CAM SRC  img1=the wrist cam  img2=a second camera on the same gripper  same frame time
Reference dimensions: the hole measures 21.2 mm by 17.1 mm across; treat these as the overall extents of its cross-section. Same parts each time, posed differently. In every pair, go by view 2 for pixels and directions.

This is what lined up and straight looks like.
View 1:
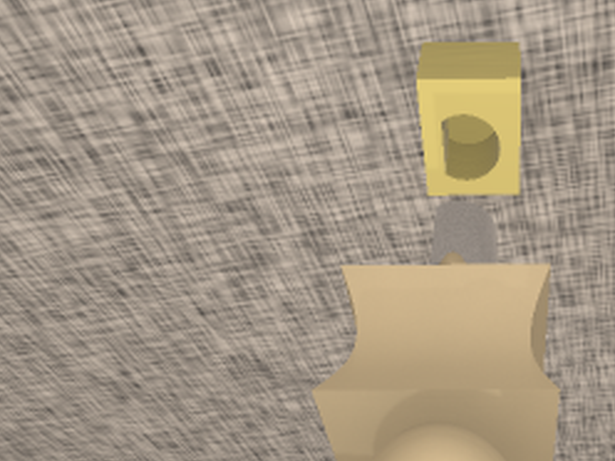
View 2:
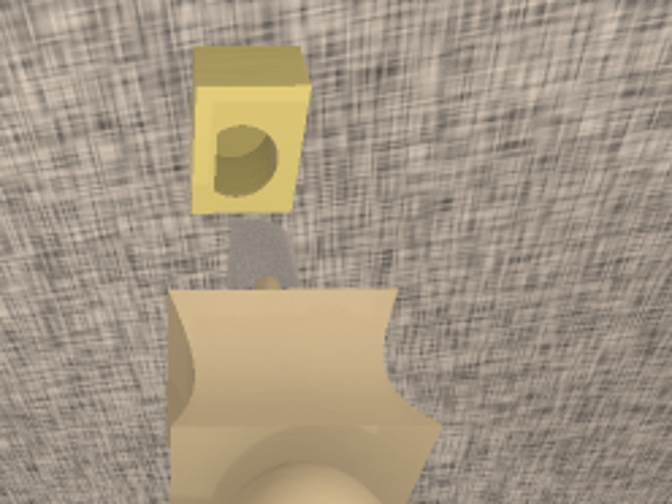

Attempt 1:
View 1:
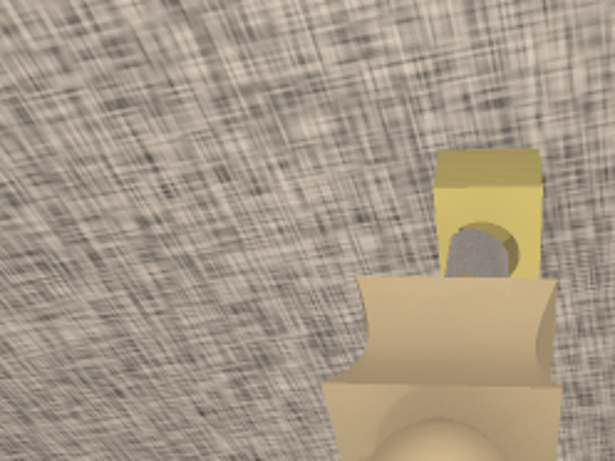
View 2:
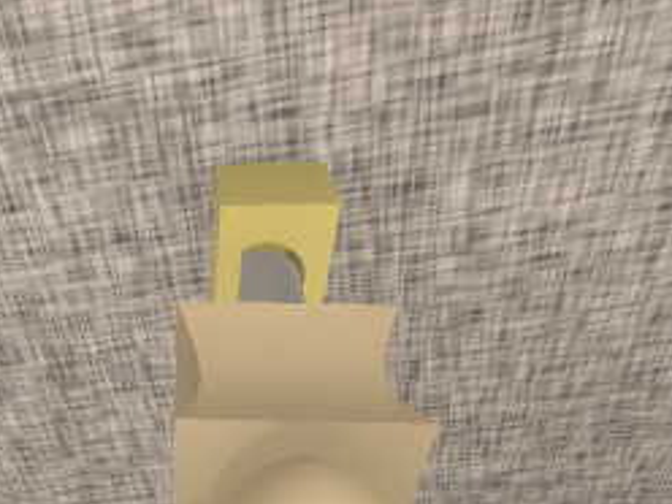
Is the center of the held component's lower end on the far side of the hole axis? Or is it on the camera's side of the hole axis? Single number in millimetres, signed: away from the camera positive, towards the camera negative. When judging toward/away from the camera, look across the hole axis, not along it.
-4.7

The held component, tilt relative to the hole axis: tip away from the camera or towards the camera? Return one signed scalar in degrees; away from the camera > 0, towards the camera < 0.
1

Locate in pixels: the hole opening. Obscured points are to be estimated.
[264, 279]

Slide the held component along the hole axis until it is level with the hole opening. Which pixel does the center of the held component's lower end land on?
[257, 264]
